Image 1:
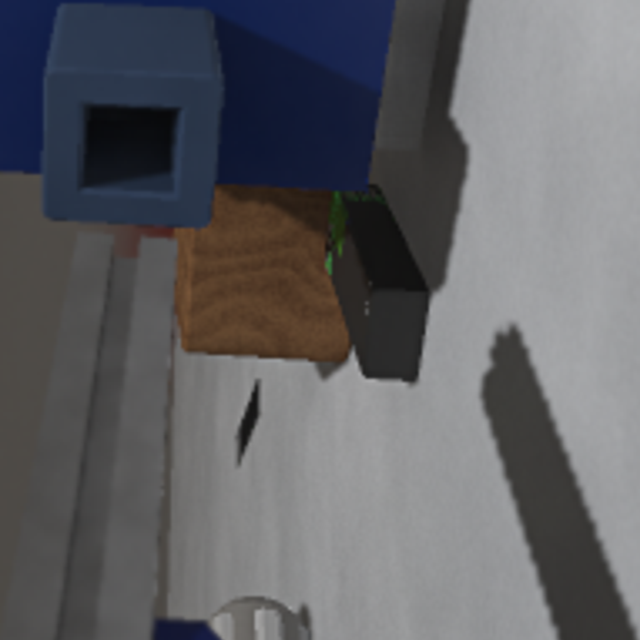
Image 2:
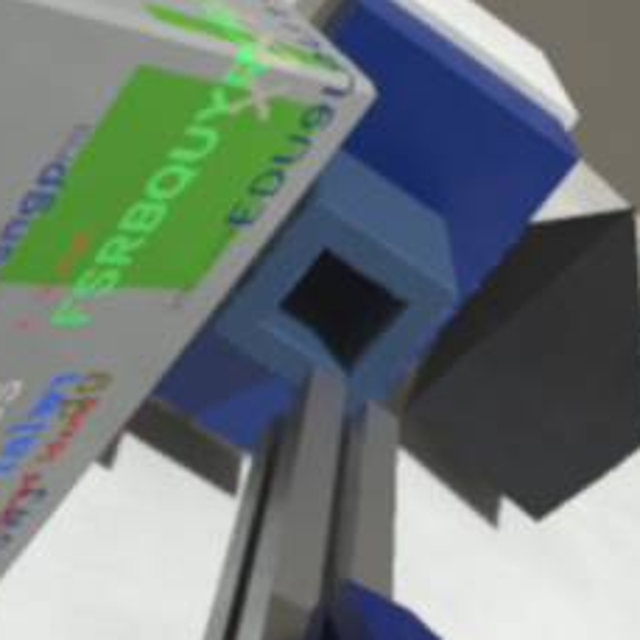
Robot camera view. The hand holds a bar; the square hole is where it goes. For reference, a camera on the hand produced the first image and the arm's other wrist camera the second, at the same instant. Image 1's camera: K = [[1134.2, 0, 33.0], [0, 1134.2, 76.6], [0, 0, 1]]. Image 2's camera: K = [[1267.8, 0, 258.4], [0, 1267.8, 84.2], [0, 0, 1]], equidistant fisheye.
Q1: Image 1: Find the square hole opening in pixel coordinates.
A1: [129, 151]

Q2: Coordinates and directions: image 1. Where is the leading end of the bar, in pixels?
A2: [126, 274]

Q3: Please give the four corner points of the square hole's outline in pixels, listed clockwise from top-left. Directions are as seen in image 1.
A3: [83, 106], [180, 111], [174, 195], [80, 190]

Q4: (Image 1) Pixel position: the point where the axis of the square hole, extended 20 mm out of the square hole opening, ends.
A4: [127, 239]

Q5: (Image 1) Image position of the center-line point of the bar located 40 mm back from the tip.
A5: [81, 630]

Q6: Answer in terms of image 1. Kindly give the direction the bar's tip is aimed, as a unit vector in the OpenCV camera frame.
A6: [0.15, -0.49, 0.86]

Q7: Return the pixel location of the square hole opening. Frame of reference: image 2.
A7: [334, 313]

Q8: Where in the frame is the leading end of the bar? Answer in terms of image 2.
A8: [327, 428]

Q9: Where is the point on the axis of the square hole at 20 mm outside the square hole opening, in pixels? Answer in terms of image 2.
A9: [330, 398]

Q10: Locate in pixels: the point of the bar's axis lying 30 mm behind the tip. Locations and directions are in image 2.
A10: [302, 591]

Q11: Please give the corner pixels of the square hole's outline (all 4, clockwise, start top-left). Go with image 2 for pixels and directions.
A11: [322, 250], [404, 303], [345, 374], [265, 323]

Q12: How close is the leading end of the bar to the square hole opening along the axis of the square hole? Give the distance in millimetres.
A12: 26.2 mm

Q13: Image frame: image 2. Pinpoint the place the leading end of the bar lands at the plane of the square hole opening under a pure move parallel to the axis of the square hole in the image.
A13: [332, 312]

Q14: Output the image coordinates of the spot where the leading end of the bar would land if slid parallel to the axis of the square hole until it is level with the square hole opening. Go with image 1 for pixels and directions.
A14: [129, 153]

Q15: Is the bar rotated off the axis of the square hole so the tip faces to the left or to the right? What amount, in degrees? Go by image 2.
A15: right, 2 deg

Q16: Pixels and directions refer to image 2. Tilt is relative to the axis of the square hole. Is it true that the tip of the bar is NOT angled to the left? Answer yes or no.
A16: yes

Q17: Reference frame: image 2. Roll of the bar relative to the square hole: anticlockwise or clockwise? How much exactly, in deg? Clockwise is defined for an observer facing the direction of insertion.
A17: anticlockwise, 1 deg

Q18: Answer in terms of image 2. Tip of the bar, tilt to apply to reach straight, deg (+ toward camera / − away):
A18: 6°

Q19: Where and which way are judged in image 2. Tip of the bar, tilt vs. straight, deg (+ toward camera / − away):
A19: -6°

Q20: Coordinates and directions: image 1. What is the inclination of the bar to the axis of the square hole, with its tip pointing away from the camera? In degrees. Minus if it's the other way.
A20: -5

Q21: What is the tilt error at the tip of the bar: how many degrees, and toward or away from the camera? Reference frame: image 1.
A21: 5° toward the camera

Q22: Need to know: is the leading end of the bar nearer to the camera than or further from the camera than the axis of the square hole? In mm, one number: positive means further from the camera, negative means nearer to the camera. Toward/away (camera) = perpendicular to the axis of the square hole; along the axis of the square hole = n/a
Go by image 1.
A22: 0.2
